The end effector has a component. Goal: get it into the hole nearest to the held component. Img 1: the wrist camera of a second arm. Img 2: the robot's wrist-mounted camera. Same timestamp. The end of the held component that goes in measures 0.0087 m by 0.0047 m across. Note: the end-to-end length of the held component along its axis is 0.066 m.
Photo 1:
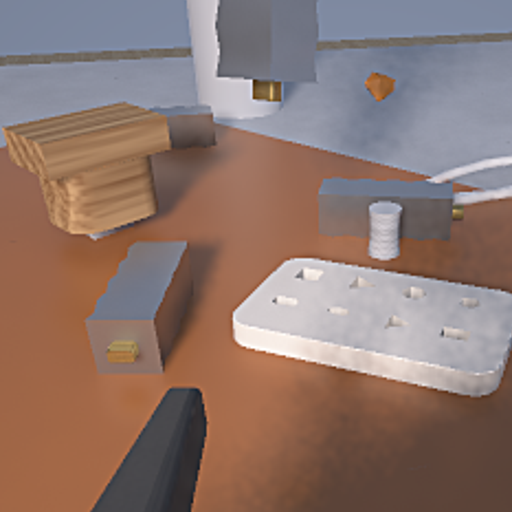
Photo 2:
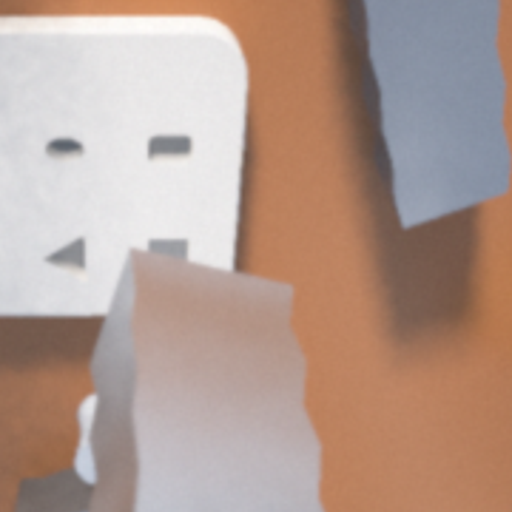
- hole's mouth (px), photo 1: (285, 301)
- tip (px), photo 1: (266, 100)
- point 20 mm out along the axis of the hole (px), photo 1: (282, 250)
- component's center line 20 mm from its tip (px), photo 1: (267, 25)
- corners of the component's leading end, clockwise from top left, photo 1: (251, 99), (261, 99), (282, 101), (271, 101)
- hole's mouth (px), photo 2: (170, 149)
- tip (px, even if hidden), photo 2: (184, 299)
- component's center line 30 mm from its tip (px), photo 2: (196, 470)
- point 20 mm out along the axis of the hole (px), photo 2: (173, 189)
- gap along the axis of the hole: 70.4 mm
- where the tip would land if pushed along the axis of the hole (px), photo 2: (170, 122)
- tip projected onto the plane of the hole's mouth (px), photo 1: (279, 307)
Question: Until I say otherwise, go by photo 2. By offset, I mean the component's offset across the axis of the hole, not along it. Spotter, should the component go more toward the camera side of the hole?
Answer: No
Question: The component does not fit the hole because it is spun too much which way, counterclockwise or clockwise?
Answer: clockwise
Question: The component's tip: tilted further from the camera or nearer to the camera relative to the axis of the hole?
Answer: nearer
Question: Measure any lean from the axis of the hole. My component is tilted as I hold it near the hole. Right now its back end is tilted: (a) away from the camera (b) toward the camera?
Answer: a
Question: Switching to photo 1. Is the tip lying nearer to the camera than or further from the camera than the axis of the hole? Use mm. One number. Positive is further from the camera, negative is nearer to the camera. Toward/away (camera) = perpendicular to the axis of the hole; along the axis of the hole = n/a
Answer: -4.6
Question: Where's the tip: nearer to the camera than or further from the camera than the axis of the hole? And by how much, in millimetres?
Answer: nearer, 4.6 mm
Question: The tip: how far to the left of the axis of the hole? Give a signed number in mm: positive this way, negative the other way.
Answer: 2.1
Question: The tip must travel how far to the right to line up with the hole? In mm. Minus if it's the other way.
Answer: 2.1
